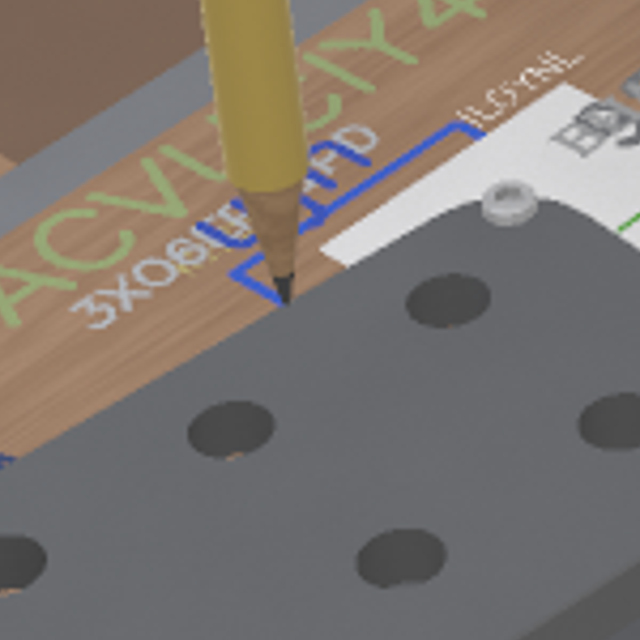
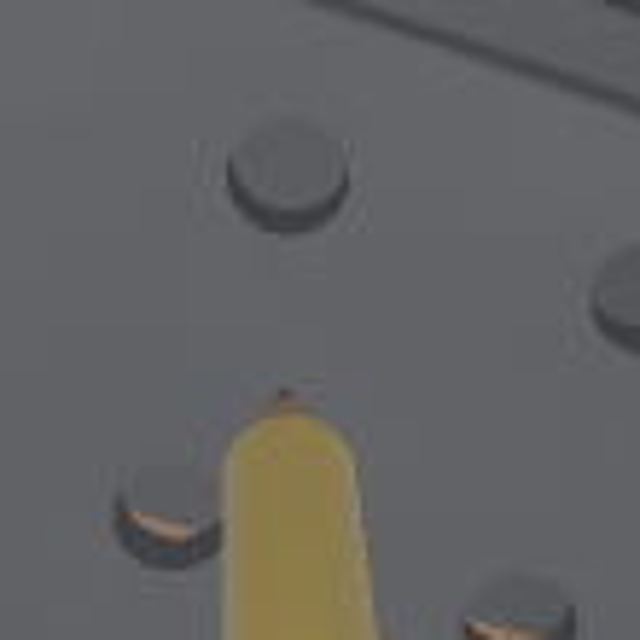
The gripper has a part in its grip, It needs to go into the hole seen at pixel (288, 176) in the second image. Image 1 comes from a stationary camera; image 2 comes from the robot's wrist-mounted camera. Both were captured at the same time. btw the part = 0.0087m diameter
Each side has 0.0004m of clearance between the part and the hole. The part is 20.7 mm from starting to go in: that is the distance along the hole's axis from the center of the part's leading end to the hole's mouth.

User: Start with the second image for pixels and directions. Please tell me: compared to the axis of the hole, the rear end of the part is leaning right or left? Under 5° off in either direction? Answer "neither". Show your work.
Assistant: Leading end at (283, 394)
30 mm back along its center line: (294, 551)
If it were straight, that would be at (268, 552)
The difference has a component of 25.0 px right
At about 16.18 px/mm, that's 25.0 / 16.18 = 1.5 mm
Its rear end leans asin(1.5 / 30) = 3° that way, so its leading end points left
Answer: neither
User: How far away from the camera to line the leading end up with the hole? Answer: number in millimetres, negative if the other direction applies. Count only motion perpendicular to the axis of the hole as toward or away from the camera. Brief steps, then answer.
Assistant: The second image: leading end at (283, 394), hole at (288, 176)
The first image: leading end at (286, 302), hole at (231, 429)
Let g be the gap along the axis, d the offset away from the second image's camera, and s the offset to the right in the second image
s ≈ 1.2 mm
In the second image it looks 15.5 mm out along the axis: 0.26 g + 0.97 d - 0.01 s = 15.5
In the first image it looks 11.7 mm out along the axis: 0.77 g - 0.47 d + 0.43 s = 11.7
Solving: g = 20.9 mm, d = 10.4 mm
Answer: -10.4
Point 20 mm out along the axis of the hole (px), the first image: (203, 282)
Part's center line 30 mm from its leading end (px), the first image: (252, 59)
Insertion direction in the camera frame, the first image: [0.09, 0.80, 0.60]
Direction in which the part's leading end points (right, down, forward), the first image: [0.07, 0.83, 0.56]
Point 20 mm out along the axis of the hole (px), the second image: (280, 249)
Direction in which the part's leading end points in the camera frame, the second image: [-0.08, -0.49, 0.87]
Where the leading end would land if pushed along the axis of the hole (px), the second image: (291, 308)
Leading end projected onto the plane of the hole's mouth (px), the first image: (314, 455)
